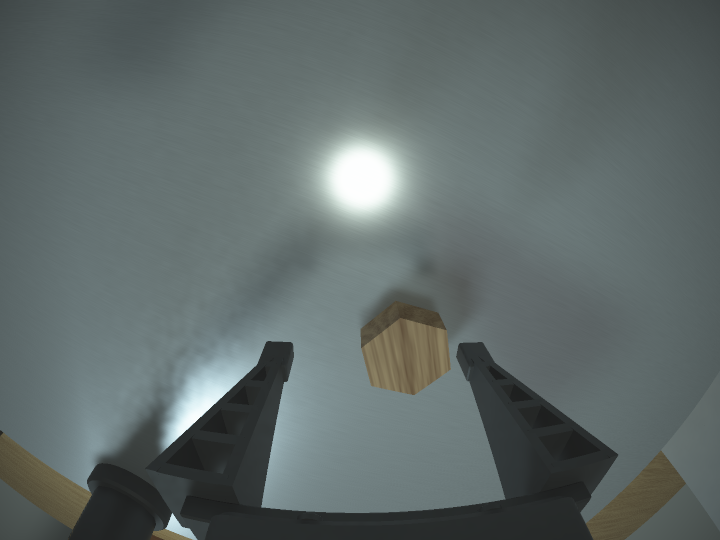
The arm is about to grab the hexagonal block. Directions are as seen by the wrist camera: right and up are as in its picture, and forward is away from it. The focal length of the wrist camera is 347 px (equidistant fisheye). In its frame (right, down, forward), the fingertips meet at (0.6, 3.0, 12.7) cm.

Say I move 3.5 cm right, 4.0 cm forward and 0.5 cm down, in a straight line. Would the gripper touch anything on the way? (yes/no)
yes

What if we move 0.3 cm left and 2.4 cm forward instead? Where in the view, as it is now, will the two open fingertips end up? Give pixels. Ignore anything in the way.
(296, 337) and (435, 338)

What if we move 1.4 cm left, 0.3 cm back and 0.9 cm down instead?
(257, 372) and (422, 375)

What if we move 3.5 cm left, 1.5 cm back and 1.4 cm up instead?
(189, 315) and (366, 321)

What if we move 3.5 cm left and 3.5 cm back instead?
(162, 368) and (367, 382)

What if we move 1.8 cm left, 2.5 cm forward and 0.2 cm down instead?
(264, 340) and (402, 343)

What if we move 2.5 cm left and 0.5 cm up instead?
(231, 333) and (393, 338)
